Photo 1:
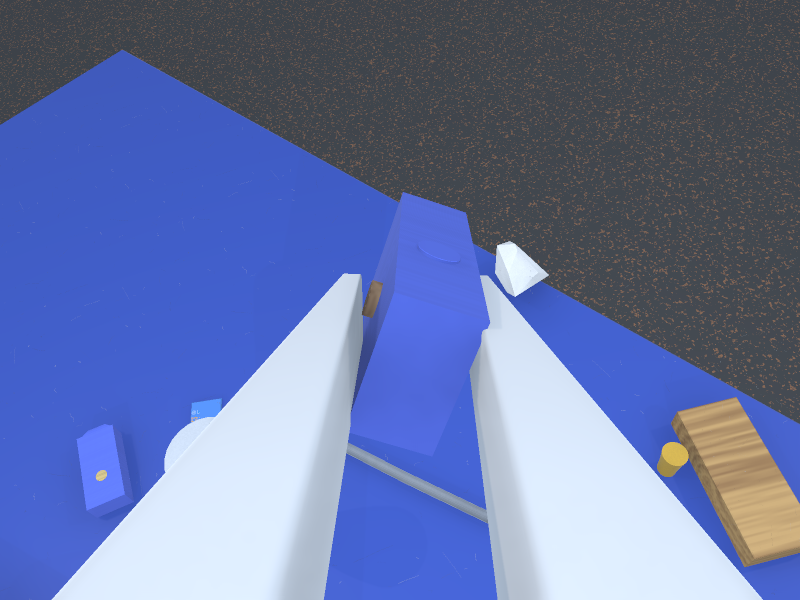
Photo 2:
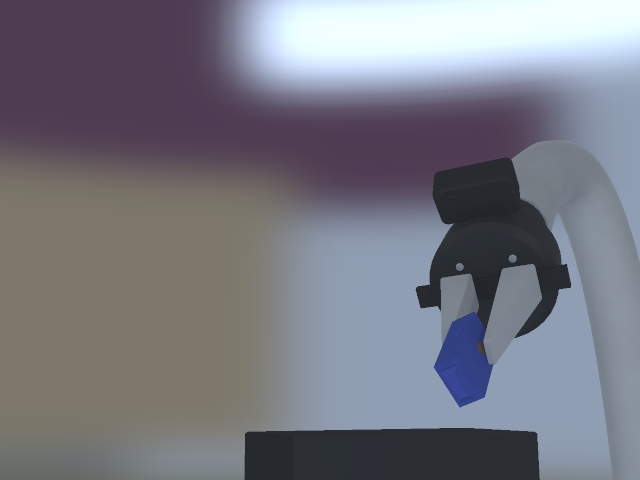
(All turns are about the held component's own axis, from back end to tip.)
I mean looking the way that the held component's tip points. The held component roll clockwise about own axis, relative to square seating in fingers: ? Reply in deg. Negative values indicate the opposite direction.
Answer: 18.1
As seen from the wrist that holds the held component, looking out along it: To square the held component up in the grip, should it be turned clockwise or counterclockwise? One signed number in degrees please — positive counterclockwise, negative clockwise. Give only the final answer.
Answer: 18.1
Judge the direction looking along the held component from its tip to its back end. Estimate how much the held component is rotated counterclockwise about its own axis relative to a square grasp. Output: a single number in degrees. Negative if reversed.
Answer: 18.1
